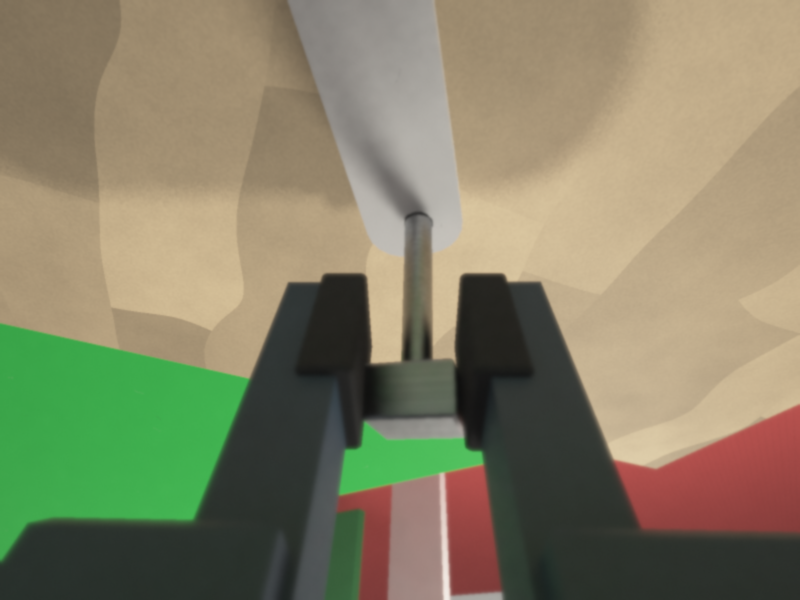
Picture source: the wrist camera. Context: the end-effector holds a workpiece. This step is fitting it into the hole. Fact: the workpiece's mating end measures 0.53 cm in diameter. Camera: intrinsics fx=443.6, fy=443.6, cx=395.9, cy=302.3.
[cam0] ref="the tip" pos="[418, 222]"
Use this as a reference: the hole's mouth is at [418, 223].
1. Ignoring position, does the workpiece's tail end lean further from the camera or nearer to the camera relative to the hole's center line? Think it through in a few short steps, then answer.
If it were straight, the workpiece would be seen about 38° from end-on
It's seen about 51° from end-on
Its tail end leans 51 - 38 = 13° further from the camera, so its tip points nearer to the camera
Final answer: Further
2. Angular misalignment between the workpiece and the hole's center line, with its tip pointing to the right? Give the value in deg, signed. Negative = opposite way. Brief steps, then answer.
Tip at [418, 222]
30 mm back along its center line: [416, 368]
If it were straight, that would be at [418, 346]
The difference has a component of 1.9 px to the left
At about 6.38 px/mm, that's 1.9 / 6.38 = 0.3 mm
Its tail end leans asin(0.3 / 30) = 1° that way, so its tip points to the right
Final answer: 1
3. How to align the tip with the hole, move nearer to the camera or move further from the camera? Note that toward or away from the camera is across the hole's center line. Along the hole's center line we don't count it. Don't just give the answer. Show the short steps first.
Tip at [418, 222], hole at [418, 223]
Gap along the axis ≈ 0.7 mm
Pushed straight in, it lands at [418, 220]
Its miss has a component of 3.0 px nearer to the camera
Scale that way ≈ 4.07 px/mm
Offset = 3.0 / 4.07 = 0.7 mm
Final answer: Further
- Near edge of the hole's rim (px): [418, 212]
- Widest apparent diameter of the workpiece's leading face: 27 px
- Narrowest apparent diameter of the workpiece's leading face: 17 px
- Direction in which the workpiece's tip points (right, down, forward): [0.03, -0.88, 0.48]
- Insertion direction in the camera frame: [0.03, -0.74, 0.67]
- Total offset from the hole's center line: 0.7 mm
